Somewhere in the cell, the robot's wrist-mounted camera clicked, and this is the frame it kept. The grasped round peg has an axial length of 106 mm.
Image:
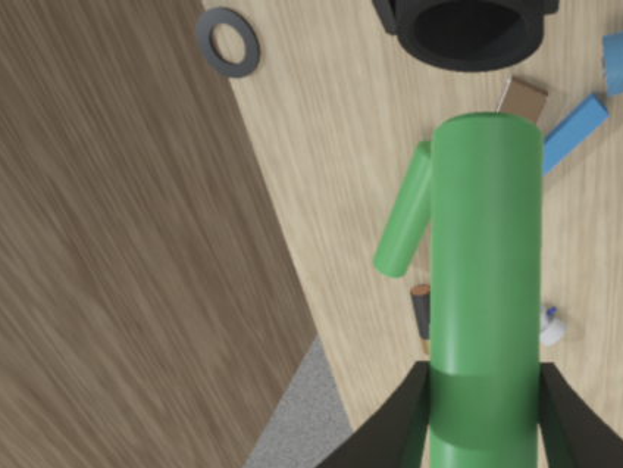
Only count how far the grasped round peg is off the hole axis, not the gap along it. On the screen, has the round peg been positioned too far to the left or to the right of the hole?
It has been positioned too far to the right.
